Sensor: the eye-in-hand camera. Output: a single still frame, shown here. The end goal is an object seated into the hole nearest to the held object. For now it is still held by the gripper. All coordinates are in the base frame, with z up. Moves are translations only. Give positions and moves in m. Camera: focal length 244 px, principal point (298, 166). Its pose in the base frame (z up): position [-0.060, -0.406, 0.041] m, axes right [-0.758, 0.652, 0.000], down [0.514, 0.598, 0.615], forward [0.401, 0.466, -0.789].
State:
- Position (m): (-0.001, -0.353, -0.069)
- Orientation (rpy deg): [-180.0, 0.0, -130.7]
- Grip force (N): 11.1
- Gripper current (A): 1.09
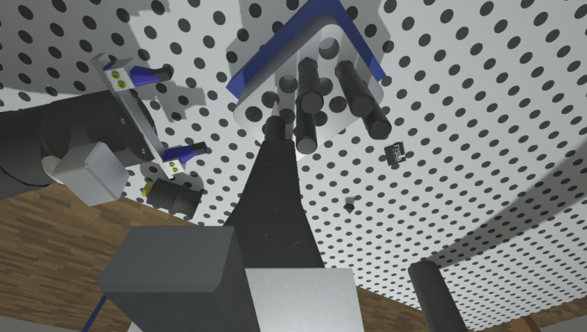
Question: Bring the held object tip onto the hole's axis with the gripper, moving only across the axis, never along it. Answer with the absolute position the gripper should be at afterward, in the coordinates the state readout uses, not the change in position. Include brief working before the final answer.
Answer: Now at (-0.001, -0.353, -0.069)
Move by (0.005, -0.002, 0.000)
x: -0.001 + 0.005 = 0.004
y: -0.353 - 0.002 = -0.355
z: -0.069 + 0.000 = -0.069
=> (0.004, -0.355, -0.069)
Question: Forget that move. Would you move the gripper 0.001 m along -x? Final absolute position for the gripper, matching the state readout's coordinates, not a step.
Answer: (-0.002, -0.353, -0.069)
